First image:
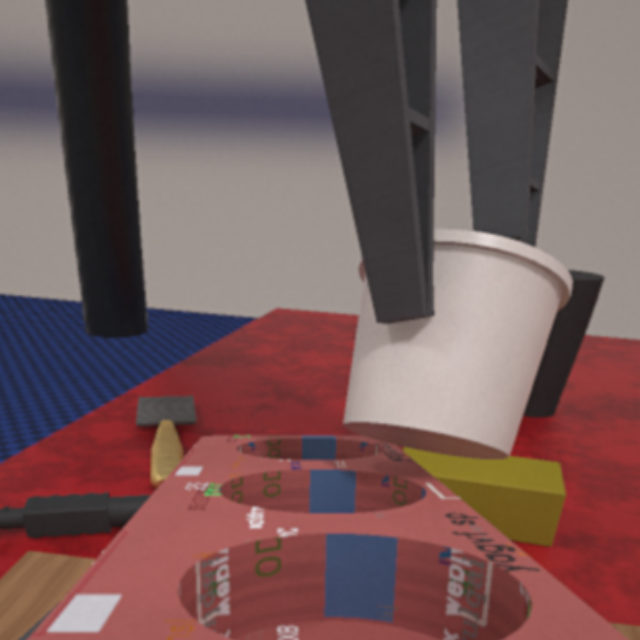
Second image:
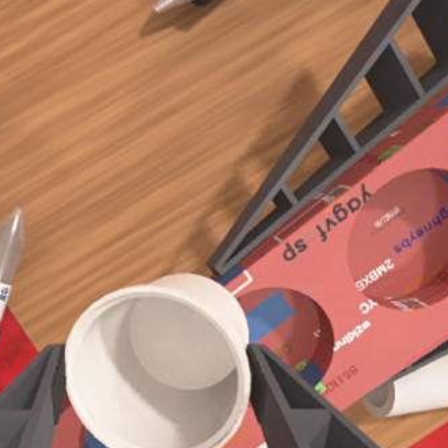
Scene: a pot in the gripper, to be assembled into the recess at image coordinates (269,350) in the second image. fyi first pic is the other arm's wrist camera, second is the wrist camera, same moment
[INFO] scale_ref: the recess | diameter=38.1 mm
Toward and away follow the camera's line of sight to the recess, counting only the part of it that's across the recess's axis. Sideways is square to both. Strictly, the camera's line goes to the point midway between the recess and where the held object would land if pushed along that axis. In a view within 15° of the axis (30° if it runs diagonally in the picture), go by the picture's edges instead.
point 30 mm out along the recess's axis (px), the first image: (325, 316)
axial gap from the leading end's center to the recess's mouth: 6.5 mm
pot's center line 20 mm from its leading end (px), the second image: (167, 360)
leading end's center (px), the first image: (423, 441)
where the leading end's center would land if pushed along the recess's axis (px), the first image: (421, 473)
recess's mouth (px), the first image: (321, 488)
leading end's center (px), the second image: (185, 334)
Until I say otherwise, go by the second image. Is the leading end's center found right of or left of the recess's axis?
left
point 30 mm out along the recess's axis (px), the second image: (299, 397)
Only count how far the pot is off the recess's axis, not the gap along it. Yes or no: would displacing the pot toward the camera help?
No
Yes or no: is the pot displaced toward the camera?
Yes
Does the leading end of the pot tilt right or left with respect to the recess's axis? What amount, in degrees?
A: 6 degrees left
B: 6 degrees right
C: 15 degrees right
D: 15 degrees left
C
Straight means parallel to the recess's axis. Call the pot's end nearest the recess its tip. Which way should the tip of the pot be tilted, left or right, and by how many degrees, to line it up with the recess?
Left, 15 degrees
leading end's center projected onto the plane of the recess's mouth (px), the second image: (183, 326)
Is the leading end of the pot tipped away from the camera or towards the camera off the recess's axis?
away
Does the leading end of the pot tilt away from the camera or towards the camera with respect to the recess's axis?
away
